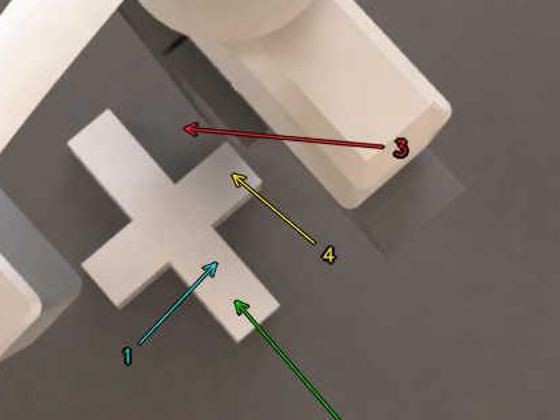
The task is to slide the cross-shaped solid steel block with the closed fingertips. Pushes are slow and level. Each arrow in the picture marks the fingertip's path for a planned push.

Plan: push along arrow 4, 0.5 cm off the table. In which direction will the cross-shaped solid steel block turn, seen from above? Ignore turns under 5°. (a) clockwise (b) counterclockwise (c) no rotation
b
